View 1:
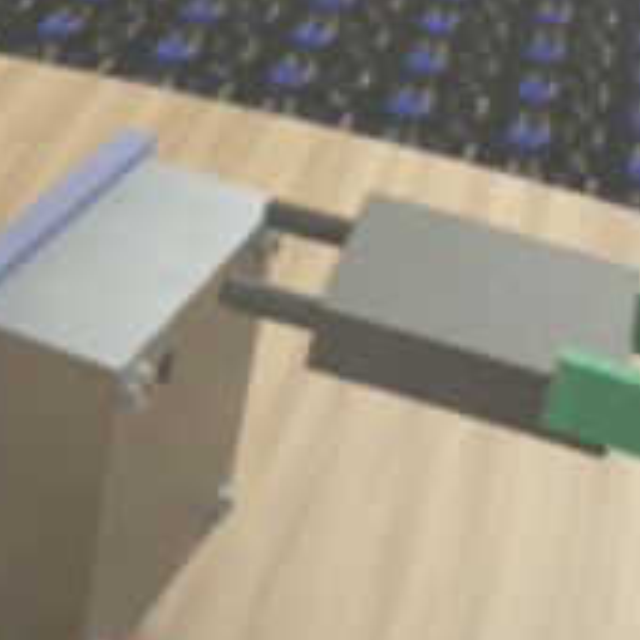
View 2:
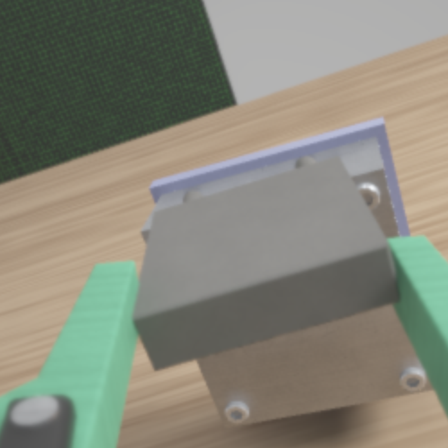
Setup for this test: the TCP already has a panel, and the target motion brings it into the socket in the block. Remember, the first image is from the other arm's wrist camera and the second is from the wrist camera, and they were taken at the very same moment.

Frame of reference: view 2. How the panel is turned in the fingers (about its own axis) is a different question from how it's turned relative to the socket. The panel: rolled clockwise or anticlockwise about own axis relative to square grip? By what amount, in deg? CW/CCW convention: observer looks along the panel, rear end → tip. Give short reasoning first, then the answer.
Across its tip, its midline runs from (183, 203) to (316, 163)
Square in the fingers, that would run from (180, 189) to (318, 177)
So it's rolled about 13° anticlockwise
=> 13° anticlockwise

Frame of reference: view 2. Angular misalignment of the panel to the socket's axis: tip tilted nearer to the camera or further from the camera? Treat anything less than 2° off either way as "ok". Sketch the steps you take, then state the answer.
Tip at (249, 183)
50 mm back along its center line: (264, 288)
If it were straight, that would be at (217, 298)
The difference has a component of 17.9 px nearer to the camera
At about 5.4 px/mm, that's 17.9 / 5.4 = 3.3 mm
Its rear end leans asin(3.3 / 50) = 4° that way, so its tip points further from the camera
=> further

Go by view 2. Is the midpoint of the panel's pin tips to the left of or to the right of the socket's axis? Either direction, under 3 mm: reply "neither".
left

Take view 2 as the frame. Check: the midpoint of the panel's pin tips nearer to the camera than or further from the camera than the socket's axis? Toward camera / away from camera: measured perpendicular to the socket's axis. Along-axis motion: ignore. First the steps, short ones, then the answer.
View 2: tip at (249, 183), socket at (271, 236)
View 1: tip at (244, 248), socket at (201, 330)
Let g be the gap along the axis, d the offset away from view 2's camera, and s the offset to the right in view 2
s ≈ -7.6 mm
In view 2 it looks -11.0 mm out along the axis: 0.44 g + 0.9 d + 0.05 s = -11.0
In view 1 it looks 2.0 mm out along the axis: 0.96 g + 0.02 d + 0.28 s = 2.0
Solving: g = 4.6 mm, d = -14.0 mm
=> nearer

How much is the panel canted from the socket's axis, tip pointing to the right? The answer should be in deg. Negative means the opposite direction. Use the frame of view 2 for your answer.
-8

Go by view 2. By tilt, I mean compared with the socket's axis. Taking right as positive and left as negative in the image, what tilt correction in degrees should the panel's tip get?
8°
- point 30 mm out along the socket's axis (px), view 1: (385, 399)
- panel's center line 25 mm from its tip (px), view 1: (411, 294)
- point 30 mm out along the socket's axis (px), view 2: (260, 301)
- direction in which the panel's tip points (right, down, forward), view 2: [-0.06, -0.44, 0.90]
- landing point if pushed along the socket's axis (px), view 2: (251, 176)
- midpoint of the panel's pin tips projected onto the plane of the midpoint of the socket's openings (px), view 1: (215, 238)
